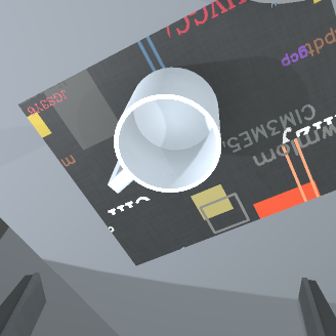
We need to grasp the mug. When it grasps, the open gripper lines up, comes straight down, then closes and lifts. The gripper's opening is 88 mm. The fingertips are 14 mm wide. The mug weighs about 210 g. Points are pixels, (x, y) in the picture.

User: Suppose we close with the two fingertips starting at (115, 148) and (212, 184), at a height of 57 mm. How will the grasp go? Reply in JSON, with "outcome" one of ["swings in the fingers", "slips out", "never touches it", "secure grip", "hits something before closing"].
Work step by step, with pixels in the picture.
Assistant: Way in: clear.
The fingers overlap it by 22 mm from their tips.
Width at the pads: 66 mm
Once gripped, the pads press on it head-on.
Weight: about 210 g
Center of mass: (167, 128), 25 mm horizontally from the middle of where it's gripped
The pads can hold that.
Answer: {"outcome": "secure grip"}
